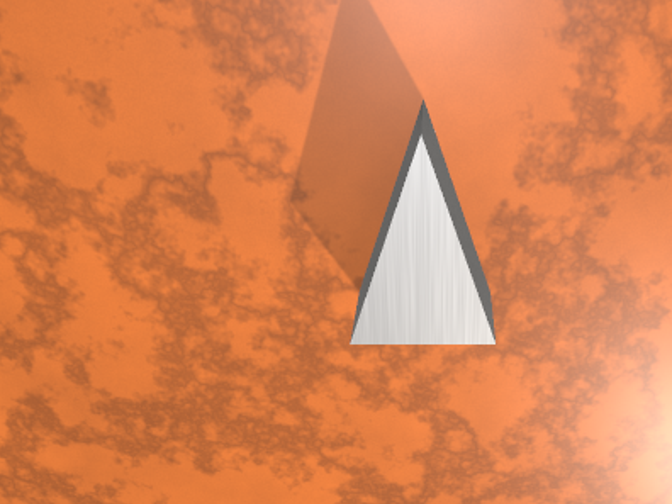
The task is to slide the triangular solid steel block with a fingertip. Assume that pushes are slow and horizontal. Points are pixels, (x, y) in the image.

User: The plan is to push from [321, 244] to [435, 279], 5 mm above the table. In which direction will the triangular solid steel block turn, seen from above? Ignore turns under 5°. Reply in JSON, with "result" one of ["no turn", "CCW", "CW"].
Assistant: {"result": "CCW"}
